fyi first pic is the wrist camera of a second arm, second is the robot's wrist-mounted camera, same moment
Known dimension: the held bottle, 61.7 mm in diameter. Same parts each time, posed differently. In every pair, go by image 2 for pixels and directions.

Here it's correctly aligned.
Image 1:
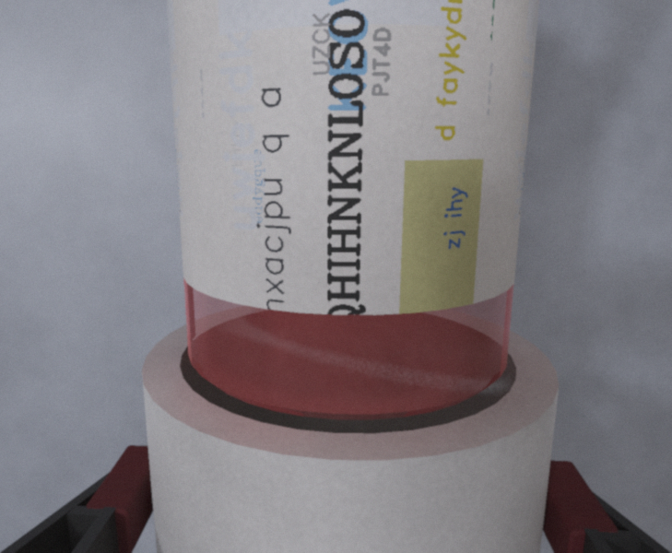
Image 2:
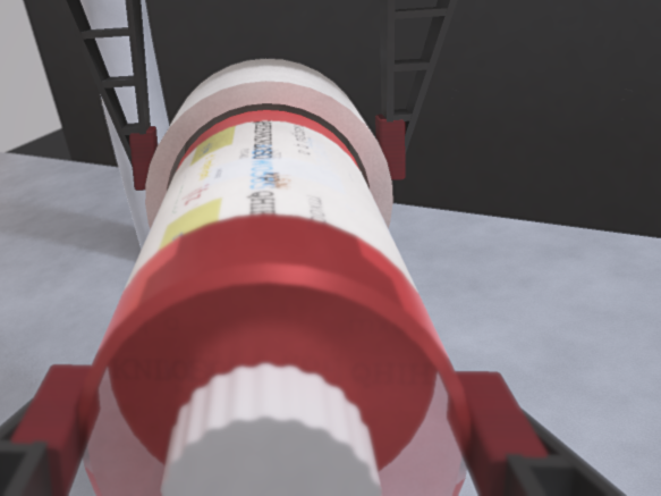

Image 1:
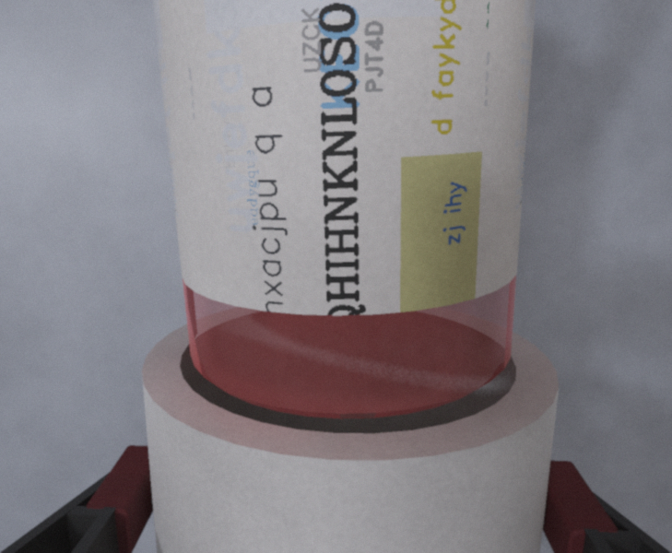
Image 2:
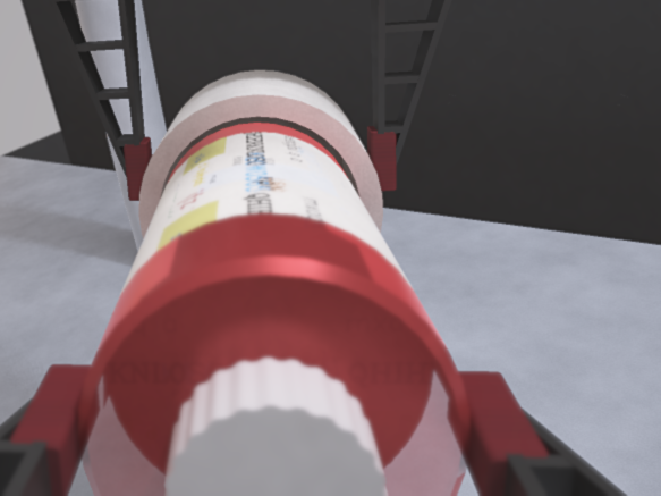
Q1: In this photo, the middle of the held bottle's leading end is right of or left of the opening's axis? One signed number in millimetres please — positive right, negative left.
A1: -1
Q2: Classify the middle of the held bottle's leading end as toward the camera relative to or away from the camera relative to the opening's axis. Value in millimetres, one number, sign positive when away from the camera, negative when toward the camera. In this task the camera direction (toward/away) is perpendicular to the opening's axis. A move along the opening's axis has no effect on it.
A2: 0
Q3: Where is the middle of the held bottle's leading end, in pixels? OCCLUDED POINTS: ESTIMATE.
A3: (257,216)
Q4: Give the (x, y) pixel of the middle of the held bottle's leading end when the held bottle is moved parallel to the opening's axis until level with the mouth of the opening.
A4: (257,214)

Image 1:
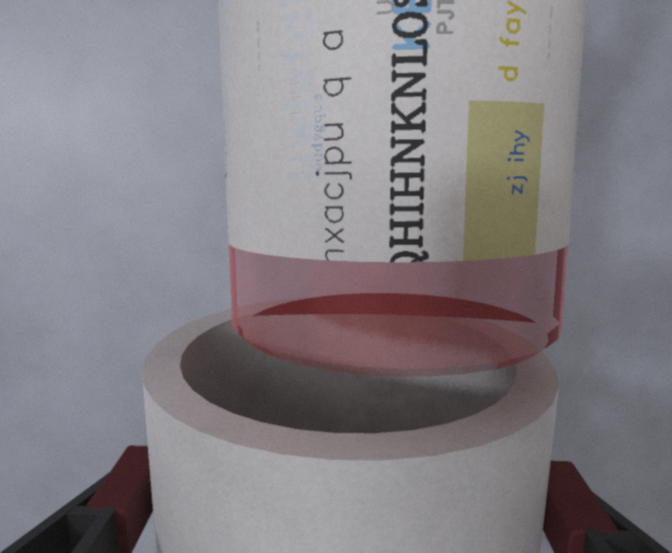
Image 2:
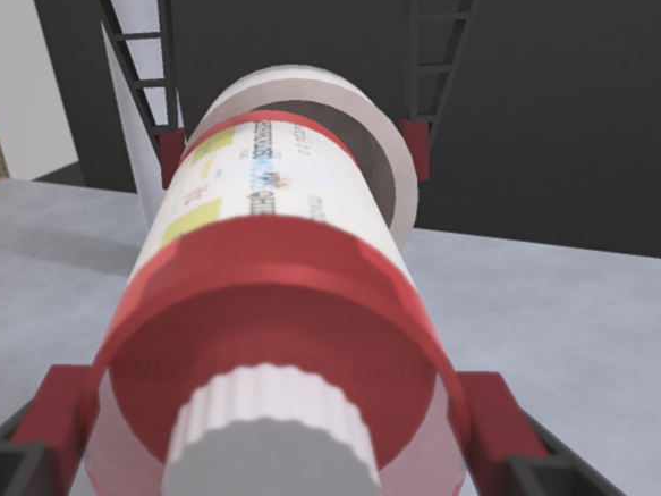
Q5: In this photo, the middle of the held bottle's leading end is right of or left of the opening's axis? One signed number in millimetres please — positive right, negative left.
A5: -9
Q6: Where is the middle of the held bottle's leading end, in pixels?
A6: (267,203)
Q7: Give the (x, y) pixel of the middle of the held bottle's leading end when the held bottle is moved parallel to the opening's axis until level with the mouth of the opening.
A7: (267,198)

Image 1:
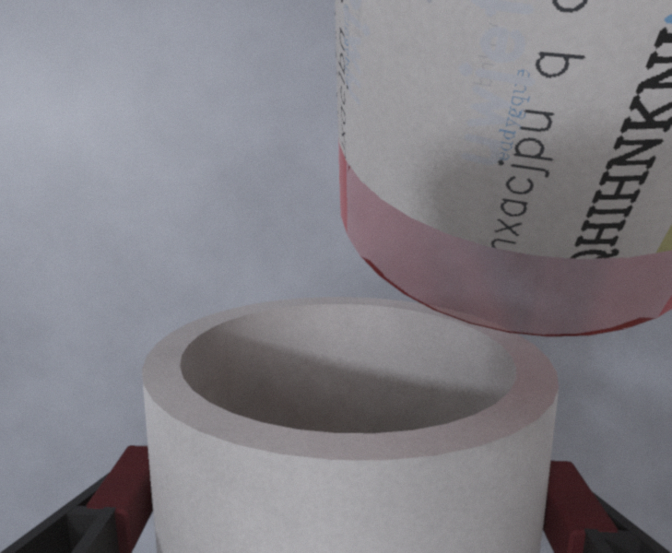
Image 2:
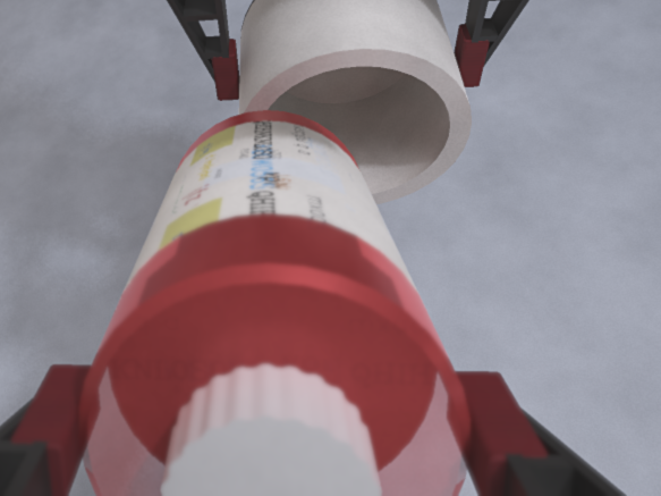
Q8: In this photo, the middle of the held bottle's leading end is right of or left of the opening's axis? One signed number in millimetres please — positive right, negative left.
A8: -30
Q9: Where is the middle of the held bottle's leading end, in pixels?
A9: (267,203)
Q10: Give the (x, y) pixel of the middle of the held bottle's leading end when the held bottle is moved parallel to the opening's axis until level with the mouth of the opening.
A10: (266,137)

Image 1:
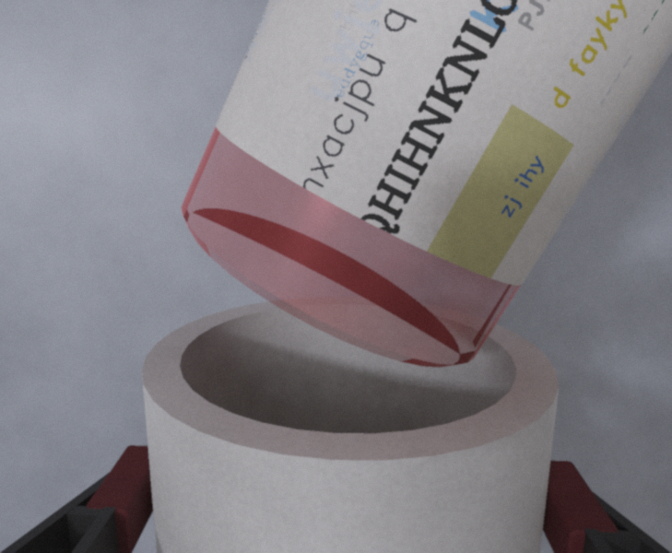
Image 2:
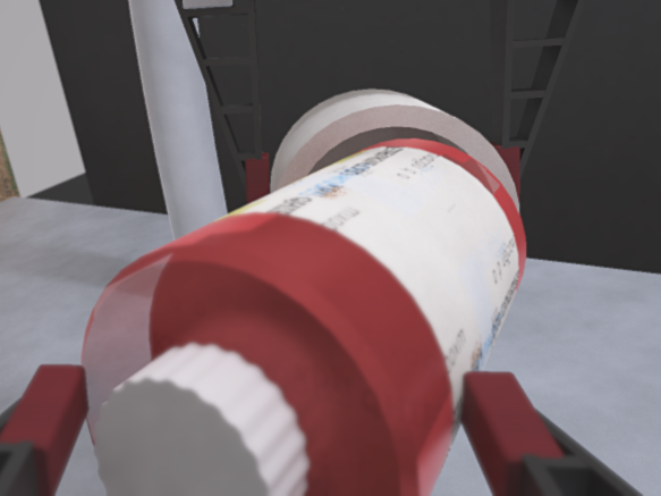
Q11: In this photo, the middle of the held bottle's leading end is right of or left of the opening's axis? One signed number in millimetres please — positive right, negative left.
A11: 4
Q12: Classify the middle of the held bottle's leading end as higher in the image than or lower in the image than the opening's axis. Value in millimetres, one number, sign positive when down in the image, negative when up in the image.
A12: -1
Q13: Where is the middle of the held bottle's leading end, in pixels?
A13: (414,238)
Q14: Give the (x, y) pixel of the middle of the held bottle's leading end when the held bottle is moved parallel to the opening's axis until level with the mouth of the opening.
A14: (404,224)
